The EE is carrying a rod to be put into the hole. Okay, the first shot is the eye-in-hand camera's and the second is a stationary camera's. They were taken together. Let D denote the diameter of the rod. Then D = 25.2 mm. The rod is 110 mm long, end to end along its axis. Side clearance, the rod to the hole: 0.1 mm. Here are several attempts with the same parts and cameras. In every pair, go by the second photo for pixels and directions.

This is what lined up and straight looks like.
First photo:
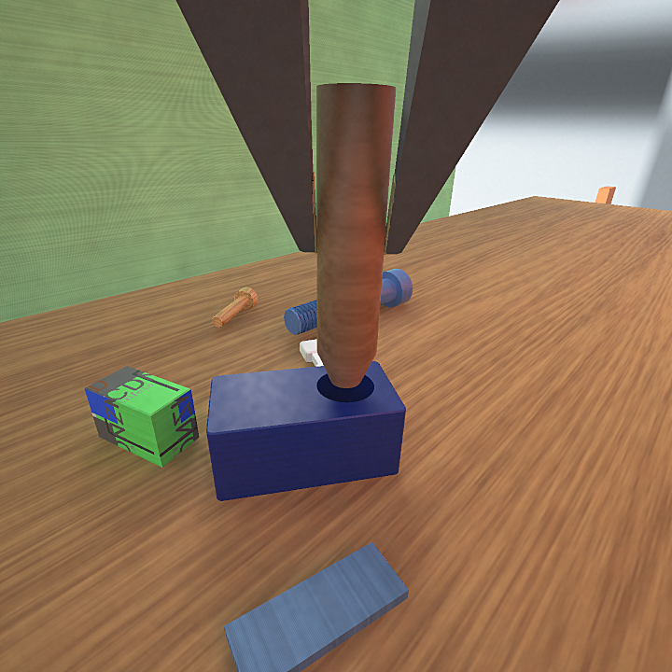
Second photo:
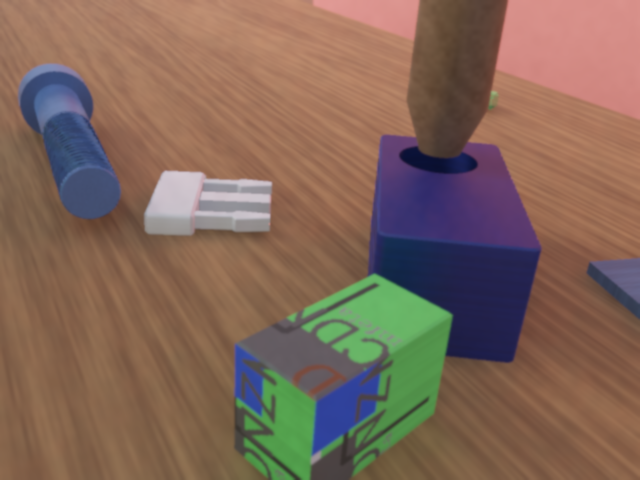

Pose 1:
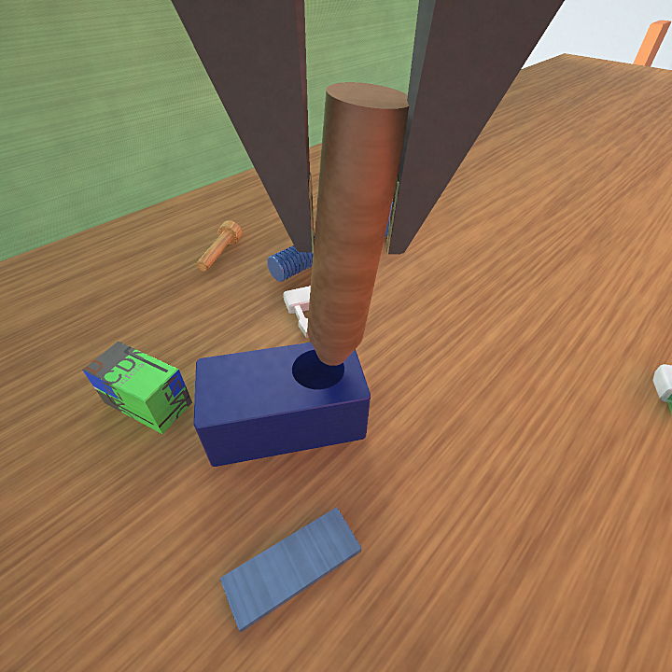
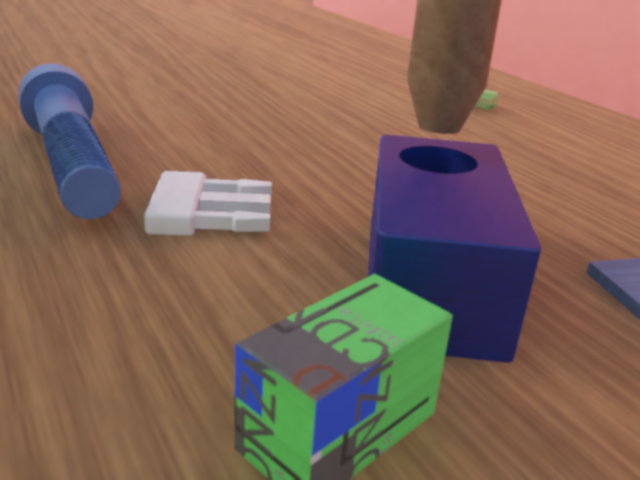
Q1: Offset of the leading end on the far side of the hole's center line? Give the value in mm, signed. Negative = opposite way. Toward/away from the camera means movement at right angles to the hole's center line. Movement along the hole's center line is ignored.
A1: 6.7

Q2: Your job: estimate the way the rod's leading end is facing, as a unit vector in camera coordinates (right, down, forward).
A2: [-0.08, 0.92, 0.37]

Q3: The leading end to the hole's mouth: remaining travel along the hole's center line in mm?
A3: 7.8 mm
